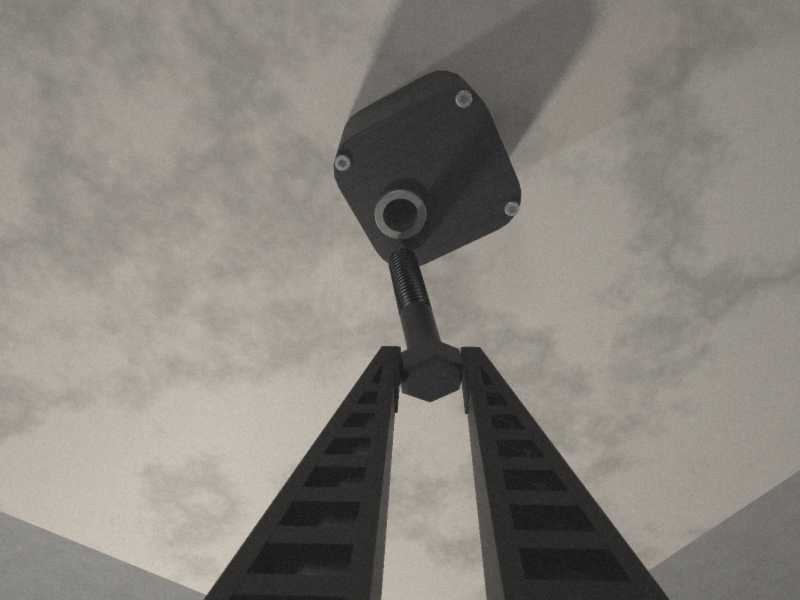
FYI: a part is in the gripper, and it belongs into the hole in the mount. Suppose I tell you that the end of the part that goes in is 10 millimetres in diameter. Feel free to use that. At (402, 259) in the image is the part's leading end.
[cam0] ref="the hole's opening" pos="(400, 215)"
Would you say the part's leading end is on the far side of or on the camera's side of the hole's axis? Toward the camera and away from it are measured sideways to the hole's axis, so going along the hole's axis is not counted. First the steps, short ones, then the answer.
Leading end at (402, 259), hole at (400, 215)
Gap along the axis ≈ 2.6 mm
Pushed straight in, it lands at (401, 256)
Its miss has a component of 41.0 px away from the camera
Scale that way ≈ 2.8 px/mm
Offset = 41.0 / 2.8 = 14.6 mm
Answer: Far side
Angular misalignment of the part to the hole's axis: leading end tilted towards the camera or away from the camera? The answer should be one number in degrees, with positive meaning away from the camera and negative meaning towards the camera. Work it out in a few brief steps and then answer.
If it were straight, the part would be seen about 25° from end-on
It's seen about 36° from end-on
Its tail end leans 36 - 25 = 11° away from the camera, so its leading end points towards the camera
Answer: -11
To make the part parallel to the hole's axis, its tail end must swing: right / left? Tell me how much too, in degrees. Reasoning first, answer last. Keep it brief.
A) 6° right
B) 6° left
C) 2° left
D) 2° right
Leading end at (402, 259)
50 mm back along its center line: (429, 368)
If it were straight, that would be at (407, 343)
The difference has a component of 20.9 px right
At about 3.86 px/mm, that's 20.9 / 3.86 = 5.4 mm
Its tail end leans asin(5.4 / 50) = 6° that way, so its leading end points left
Answer: B
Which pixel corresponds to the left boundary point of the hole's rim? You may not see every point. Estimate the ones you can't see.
(383, 216)
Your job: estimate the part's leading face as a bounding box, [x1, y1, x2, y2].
[388, 247, 416, 271]
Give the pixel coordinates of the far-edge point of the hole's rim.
(401, 231)
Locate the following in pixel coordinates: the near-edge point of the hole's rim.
(399, 198)
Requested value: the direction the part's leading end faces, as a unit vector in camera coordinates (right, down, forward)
[-0.15, -0.62, 0.77]
